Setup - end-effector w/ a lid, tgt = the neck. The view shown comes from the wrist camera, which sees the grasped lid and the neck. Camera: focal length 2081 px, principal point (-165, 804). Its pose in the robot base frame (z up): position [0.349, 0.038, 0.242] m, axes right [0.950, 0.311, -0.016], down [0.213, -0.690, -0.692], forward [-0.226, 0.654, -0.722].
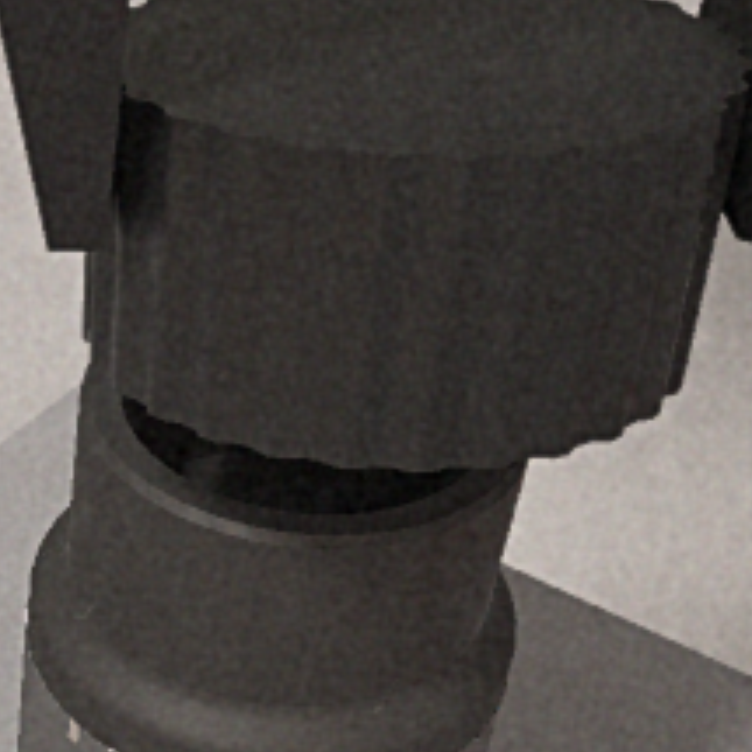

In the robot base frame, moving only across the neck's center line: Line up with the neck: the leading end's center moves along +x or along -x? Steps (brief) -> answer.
Move right ≈ -3.6 mm, along [1.00, 0.05, 0.00]
Move to the far side ≈ 5.4 mm, along [-0.05, 1.00, 0.00]
x: -3.6 × 1.0 + 5.4 × -0.05 = -3.9 mm
Answer: -x
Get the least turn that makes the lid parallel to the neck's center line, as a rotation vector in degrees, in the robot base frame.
[9, 4, 0]
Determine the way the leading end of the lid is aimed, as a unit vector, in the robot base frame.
[0.07, -0.15, -0.99]
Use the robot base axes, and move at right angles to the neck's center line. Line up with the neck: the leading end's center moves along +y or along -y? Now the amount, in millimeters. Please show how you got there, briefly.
Move right ≈ -3.6 mm, along [1.00, 0.05, 0.00]
Move to the far side ≈ 5.4 mm, along [-0.05, 1.00, 0.00]
y: -3.6 × 0.05 + 5.4 × 1.0 = 5.2 mm
Answer: +y, 5.2 mm
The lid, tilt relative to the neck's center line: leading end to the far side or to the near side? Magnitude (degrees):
Near side, 9 degrees
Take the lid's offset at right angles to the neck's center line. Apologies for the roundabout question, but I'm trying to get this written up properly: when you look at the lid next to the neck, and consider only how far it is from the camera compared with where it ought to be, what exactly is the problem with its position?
It's too close to the camera
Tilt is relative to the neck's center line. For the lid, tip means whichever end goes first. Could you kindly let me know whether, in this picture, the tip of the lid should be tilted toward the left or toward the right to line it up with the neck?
The tip should be tilted toward the left.
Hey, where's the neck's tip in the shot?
(304, 399)
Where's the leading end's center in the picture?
(376, 334)
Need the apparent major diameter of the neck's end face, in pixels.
438 px
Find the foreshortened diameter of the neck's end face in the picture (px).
249 px
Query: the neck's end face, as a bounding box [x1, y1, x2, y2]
[89, 282, 524, 535]
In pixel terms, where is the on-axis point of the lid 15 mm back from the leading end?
(409, 79)
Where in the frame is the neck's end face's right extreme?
(525, 431)
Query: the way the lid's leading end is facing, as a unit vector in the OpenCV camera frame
[0.04, 0.80, 0.60]
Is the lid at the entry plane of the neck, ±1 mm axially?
No
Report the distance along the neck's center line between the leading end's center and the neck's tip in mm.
8.9 mm
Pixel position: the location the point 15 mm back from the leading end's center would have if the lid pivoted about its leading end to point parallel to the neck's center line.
(424, 97)
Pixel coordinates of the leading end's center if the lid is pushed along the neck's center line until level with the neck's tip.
(352, 457)
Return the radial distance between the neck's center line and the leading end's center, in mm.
6.5 mm
